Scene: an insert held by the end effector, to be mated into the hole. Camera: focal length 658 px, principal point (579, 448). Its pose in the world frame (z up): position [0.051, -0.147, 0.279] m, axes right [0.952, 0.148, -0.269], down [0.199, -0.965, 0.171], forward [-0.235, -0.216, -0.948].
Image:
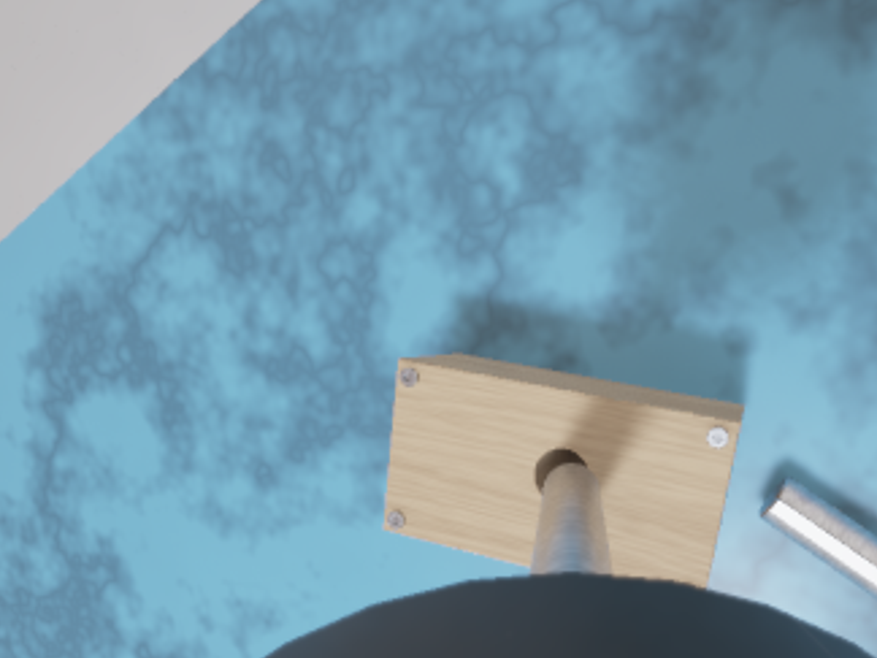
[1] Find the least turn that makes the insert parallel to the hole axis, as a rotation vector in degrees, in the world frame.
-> [1, -16, 0]
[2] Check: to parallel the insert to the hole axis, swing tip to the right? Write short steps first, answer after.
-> Tip at (571, 490)
50 mm back along its center line: (571, 545)
If it were straight, that would be at (514, 537)
The difference has a component of 54.5 px to the right
At about 3.89 px/mm, that's 54.5 / 3.89 = 14.0 mm
Its tail end leans asin(14.0 / 50) = 16° that way, so its tip points to the left
Answer: yes
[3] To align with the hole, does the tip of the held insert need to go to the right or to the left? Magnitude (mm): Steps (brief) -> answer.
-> Tip at (571, 490), hole at (561, 476)
Gap along the axis ≈ 3.8 mm
Pushed straight in, it lands at (574, 487)
Its miss has a component of 13.0 px to the right
Scale that way ≈ 2.97 px/mm
Offset = 13.0 / 2.97 = 4.4 mm
Answer: left, 4.4 mm
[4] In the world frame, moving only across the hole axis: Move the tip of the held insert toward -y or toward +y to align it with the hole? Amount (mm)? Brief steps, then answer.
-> Move to the right ≈ -4.4 mm, along [0.99, 0.15, 0.00]
Move toward the bottom of the picture ≈ -3.2 mm, along [0.15, -0.99, 0.00]
y: -4.4 × 0.15 + -3.2 × -0.99 = 2.5 mm
Answer: +y, 2.5 mm
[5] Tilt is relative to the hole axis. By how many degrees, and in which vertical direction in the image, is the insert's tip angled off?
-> 2° up
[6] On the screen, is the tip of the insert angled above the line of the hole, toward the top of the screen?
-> Yes
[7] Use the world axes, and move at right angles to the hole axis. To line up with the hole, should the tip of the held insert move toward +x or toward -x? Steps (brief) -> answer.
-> Move to the right ≈ -4.4 mm, along [0.99, 0.15, 0.00]
Move toward the bottom of the picture ≈ -3.2 mm, along [0.15, -0.99, 0.00]
x: -4.4 × 0.99 + -3.2 × 0.15 = -4.8 mm
Answer: -x
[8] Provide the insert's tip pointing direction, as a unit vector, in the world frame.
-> [-0.28, -0.01, -0.96]
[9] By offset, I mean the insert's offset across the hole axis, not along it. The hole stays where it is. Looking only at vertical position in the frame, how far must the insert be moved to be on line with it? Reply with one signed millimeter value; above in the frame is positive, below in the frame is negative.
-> +3.2 mm
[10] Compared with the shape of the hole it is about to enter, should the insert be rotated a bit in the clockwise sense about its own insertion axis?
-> Yes
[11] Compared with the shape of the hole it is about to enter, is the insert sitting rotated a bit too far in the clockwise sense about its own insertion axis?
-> No
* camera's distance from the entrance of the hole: 21.4 cm
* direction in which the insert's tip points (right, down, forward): [-0.01, -0.21, 0.98]
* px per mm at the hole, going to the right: 3.0
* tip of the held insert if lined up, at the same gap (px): (558, 479)
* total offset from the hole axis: 5.5 mm
